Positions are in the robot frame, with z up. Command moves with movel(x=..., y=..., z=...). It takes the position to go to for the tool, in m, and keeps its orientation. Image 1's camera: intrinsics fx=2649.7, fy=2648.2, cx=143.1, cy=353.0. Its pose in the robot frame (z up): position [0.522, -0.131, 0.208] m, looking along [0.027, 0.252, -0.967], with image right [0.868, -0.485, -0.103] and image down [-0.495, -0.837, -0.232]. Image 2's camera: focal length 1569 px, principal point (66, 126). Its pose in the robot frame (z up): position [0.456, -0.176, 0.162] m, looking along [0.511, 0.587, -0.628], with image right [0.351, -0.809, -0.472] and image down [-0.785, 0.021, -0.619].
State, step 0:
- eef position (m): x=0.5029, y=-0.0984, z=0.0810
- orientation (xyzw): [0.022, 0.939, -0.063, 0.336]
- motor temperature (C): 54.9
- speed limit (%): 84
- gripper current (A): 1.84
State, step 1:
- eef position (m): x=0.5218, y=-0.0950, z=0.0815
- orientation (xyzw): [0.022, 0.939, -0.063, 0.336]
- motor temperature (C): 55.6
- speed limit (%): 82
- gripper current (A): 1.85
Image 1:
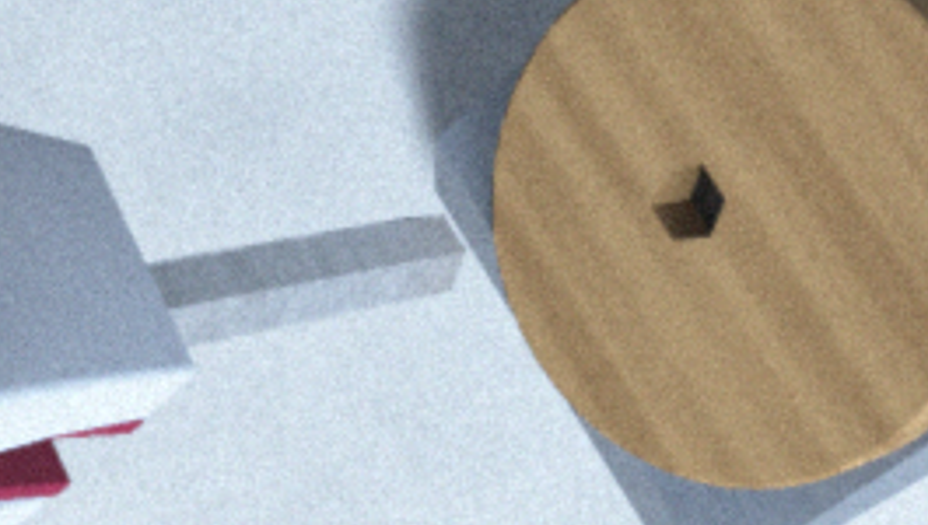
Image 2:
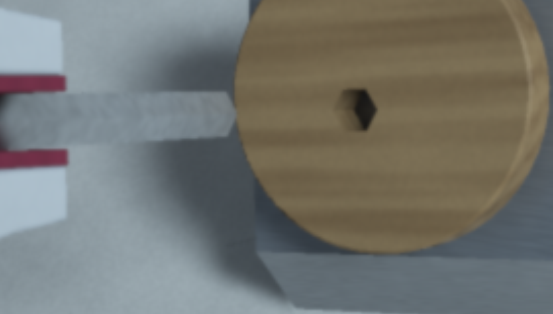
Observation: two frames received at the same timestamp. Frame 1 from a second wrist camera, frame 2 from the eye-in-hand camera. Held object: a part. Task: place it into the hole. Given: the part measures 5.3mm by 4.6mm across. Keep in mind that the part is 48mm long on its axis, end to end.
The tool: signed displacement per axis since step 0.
x=0.0189, y=0.0034, z=0.0005
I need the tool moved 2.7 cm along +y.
movel(x=0.5218, y=-0.0680, z=0.0815)
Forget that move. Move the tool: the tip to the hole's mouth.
movel(x=0.5423, y=-0.0950, z=0.0566)
